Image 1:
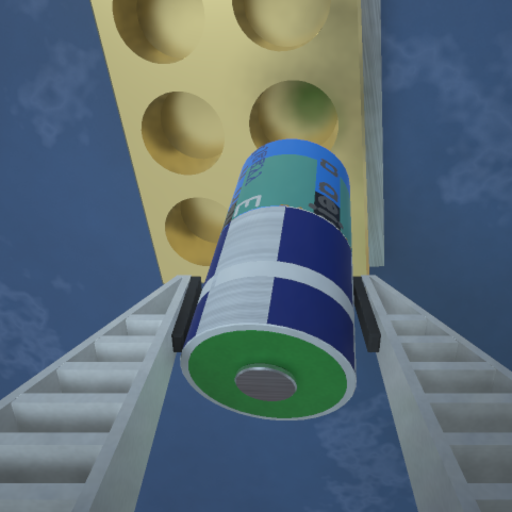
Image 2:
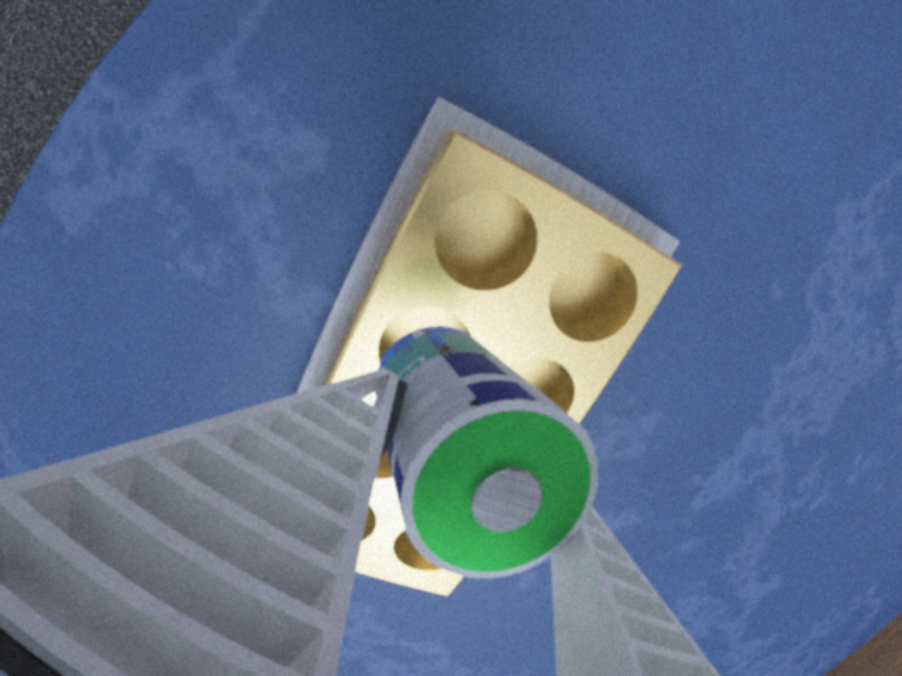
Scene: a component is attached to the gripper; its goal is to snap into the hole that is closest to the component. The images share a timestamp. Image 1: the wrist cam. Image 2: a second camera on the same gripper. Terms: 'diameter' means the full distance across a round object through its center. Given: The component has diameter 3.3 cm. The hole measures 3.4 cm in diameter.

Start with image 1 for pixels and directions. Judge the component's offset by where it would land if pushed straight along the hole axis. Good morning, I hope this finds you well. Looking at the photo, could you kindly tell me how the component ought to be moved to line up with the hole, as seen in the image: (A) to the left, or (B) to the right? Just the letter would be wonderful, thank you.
A
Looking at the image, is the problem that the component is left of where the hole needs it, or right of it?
It's right of it.
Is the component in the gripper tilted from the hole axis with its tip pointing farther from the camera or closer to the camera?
Closer
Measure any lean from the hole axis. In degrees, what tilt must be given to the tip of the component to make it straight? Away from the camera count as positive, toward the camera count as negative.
+13.3°
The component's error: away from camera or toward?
Away from the camera.
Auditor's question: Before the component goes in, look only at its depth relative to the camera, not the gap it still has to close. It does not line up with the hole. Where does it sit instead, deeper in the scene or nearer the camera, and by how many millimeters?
Deeper in the scene, 7 mm
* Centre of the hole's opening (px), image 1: (293, 126)
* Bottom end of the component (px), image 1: (294, 186)
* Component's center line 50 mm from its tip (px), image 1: (273, 328)
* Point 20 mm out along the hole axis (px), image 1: (288, 140)
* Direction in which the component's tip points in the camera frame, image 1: [0.12, -0.60, 0.79]
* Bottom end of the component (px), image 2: (435, 385)
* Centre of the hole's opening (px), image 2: (426, 352)
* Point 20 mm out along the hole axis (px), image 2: (428, 380)
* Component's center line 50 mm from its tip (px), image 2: (486, 468)
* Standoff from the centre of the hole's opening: 40 mm
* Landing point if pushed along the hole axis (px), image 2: (429, 328)
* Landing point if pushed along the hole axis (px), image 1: (302, 147)
